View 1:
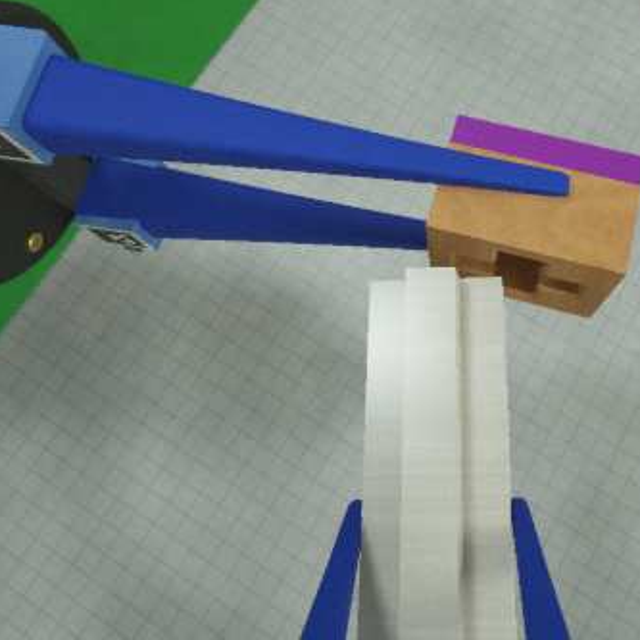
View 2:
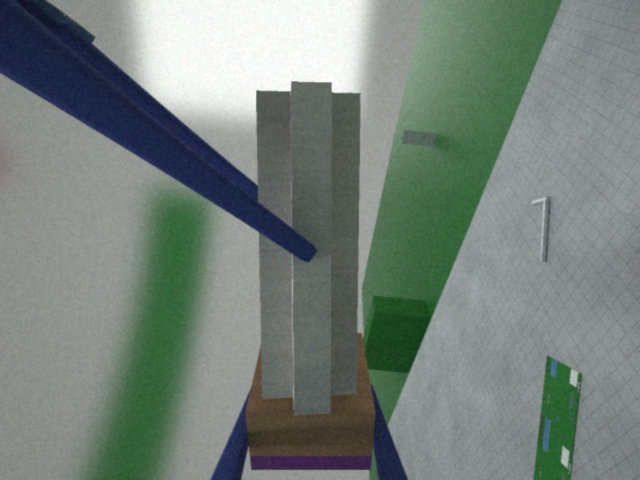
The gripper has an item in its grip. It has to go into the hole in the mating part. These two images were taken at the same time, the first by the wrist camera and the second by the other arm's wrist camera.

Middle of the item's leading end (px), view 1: [438, 285]
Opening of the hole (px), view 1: [516, 276]
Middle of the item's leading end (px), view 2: [308, 387]
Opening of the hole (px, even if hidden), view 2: [311, 367]
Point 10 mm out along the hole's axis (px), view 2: [311, 344]
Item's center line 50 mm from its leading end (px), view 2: [308, 228]
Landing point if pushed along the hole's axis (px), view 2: [309, 402]
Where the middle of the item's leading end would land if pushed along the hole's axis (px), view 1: [445, 258]
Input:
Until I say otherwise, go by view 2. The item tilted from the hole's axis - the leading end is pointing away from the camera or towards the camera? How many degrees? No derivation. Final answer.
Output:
Towards, 15°
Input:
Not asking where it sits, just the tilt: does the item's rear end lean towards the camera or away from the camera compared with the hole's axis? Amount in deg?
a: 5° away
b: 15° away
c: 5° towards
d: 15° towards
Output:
b
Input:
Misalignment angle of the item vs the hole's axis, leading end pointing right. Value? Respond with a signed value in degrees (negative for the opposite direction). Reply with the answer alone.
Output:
-1
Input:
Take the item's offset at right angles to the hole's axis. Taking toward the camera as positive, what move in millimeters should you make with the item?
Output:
-16 mm
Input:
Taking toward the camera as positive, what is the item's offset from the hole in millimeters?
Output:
16 mm
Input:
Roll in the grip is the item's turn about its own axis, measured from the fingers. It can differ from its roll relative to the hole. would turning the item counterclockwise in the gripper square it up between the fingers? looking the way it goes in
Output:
no
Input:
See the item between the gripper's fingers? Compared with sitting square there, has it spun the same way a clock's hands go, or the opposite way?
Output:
It has spun the opposite way to a clock's hands, by 6°.
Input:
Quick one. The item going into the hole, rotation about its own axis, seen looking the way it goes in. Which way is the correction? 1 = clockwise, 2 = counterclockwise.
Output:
1
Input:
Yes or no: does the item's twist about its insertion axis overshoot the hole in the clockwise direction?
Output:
No
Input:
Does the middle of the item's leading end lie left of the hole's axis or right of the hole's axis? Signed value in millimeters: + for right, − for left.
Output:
-1
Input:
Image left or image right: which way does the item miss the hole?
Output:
Image left
